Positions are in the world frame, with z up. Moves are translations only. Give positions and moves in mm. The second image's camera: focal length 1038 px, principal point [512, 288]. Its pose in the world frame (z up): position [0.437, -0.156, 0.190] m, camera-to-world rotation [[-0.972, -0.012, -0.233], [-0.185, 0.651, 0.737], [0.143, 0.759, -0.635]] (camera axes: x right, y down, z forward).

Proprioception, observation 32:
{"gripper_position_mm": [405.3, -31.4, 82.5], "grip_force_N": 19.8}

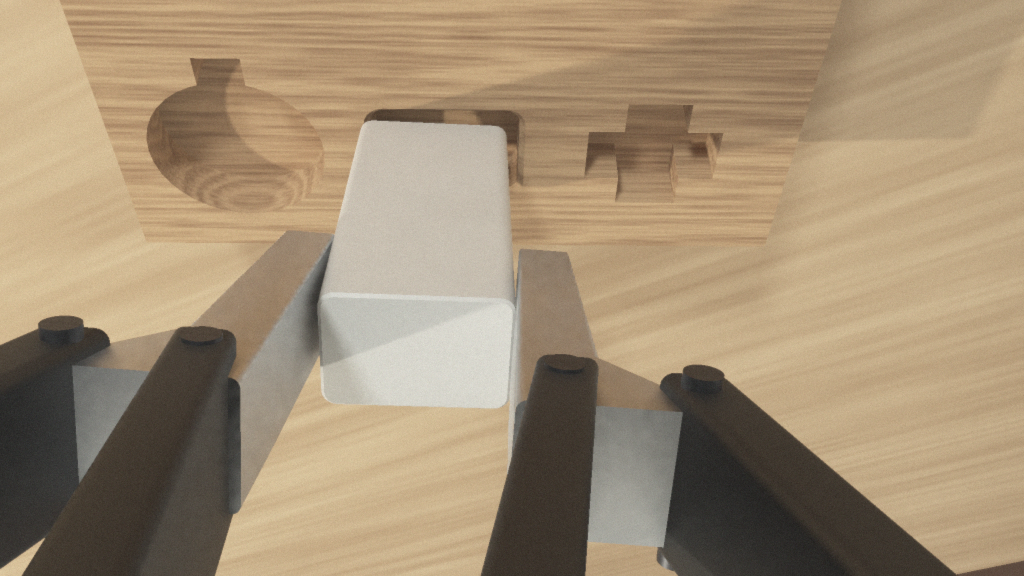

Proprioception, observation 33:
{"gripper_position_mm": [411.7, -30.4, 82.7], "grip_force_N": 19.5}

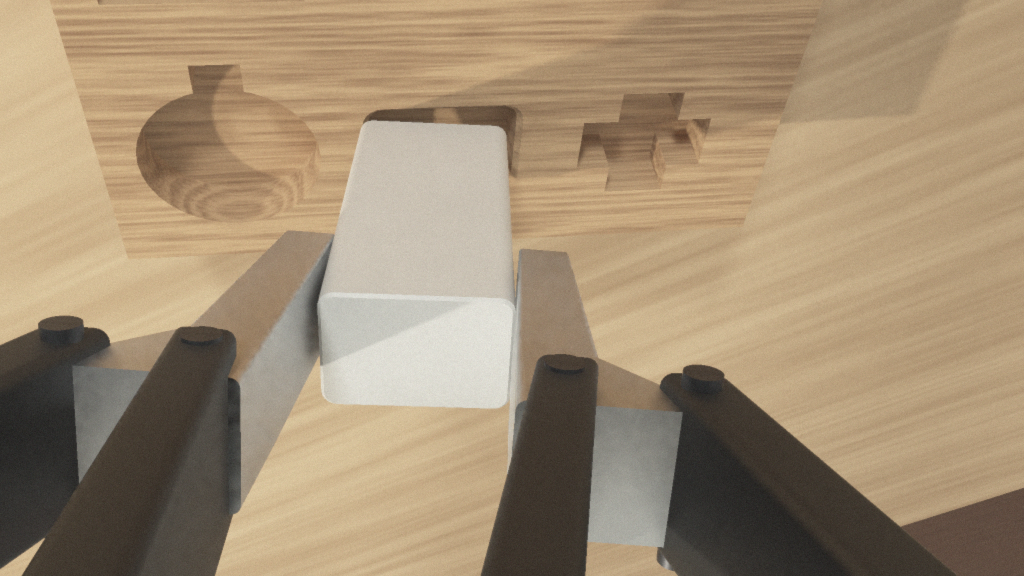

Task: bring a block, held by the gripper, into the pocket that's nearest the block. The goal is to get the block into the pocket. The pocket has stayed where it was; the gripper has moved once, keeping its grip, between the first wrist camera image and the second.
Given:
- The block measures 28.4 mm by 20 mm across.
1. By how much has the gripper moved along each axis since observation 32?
[6.4, 1.0, 0.2]
